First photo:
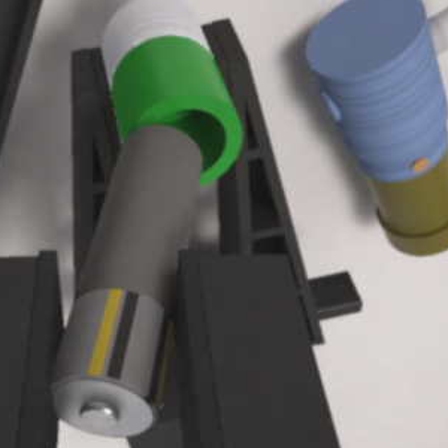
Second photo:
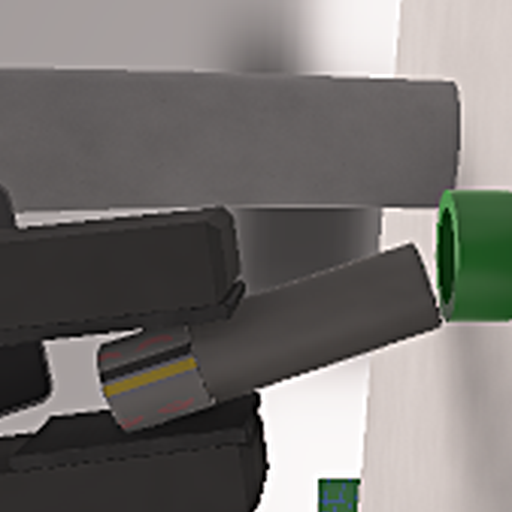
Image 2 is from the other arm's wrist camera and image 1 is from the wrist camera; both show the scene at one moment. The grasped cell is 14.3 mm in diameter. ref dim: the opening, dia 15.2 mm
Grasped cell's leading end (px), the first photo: [161, 158]
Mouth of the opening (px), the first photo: [184, 146]
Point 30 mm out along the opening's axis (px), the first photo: [224, 273]
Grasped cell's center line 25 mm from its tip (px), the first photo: [136, 263]
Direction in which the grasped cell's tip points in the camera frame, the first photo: [0.15, -0.75, 0.64]
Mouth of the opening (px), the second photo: [446, 256]
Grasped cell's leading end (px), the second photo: [428, 284]
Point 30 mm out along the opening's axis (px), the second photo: [250, 256]
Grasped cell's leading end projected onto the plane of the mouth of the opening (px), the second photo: [445, 284]
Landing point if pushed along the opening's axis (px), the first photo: [158, 149]
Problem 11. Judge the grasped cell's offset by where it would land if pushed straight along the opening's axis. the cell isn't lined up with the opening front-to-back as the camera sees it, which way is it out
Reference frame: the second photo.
back, away from the camera
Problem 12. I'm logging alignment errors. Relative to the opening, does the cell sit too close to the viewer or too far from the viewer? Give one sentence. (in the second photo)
It sits too far from the viewer.
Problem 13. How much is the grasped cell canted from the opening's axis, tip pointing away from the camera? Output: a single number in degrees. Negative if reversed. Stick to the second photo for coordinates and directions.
-4
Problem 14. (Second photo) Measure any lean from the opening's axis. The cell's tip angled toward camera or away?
toward
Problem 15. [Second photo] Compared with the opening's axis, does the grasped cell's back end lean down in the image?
Yes
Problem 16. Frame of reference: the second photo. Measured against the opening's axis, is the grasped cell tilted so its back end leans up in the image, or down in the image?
Down
